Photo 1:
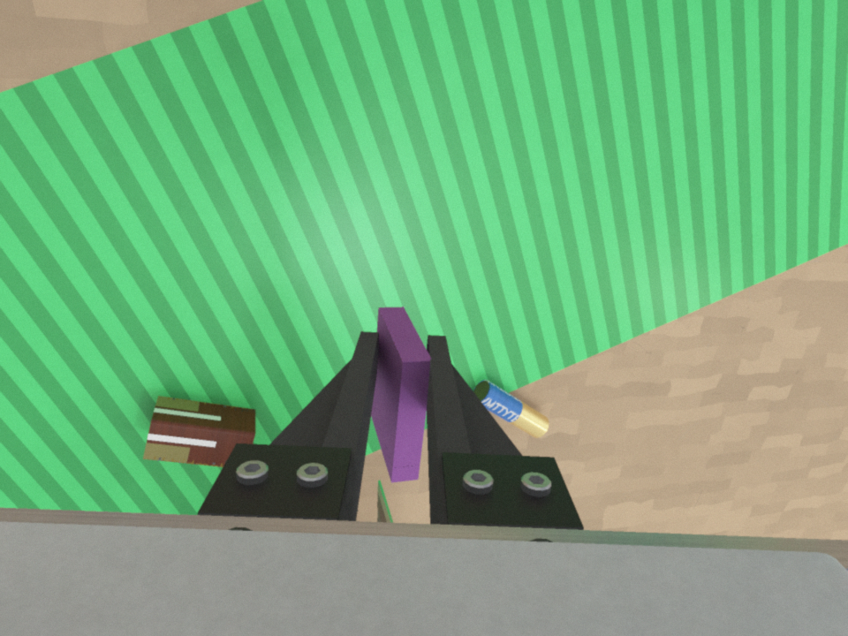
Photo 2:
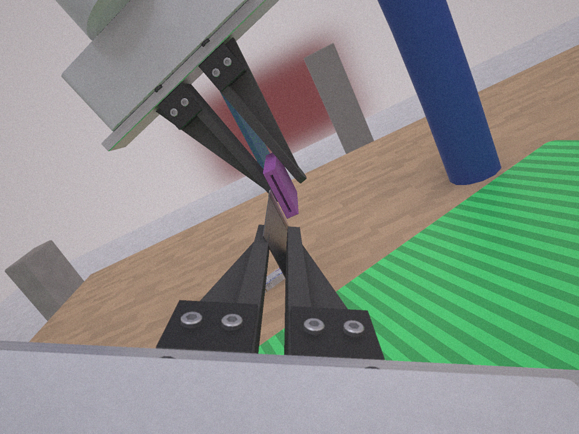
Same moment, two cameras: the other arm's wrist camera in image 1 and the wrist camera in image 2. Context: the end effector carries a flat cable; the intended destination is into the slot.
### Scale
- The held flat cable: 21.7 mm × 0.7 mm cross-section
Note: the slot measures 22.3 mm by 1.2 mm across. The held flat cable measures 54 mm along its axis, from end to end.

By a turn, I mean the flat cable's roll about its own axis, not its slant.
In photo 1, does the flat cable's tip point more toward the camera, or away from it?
toward
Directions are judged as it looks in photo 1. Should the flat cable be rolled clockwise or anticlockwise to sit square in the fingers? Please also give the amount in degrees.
29 degrees anticlockwise
